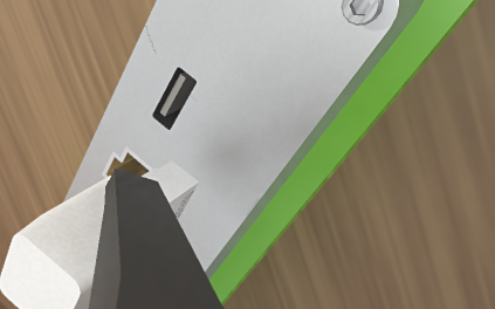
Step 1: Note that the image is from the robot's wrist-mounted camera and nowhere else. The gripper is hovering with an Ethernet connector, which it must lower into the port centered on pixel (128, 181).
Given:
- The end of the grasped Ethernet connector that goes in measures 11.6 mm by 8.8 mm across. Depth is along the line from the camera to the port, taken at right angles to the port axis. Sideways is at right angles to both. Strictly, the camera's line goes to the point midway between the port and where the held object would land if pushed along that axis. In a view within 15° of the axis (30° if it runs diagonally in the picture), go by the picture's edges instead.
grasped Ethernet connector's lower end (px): [174, 193]
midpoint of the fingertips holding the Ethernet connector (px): [111, 223]
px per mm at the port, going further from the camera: 3.4
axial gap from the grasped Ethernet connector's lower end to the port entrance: 10.8 mm
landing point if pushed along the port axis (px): [201, 174]

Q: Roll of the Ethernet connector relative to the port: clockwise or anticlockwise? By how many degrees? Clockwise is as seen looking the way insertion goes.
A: anticlockwise, 3 degrees

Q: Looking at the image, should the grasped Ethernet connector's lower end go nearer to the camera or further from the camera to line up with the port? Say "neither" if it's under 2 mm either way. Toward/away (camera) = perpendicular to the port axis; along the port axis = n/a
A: further

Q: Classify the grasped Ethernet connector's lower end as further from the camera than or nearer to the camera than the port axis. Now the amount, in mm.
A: nearer, 17.7 mm

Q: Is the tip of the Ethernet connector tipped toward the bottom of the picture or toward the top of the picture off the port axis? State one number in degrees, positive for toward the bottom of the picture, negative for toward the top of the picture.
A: 0
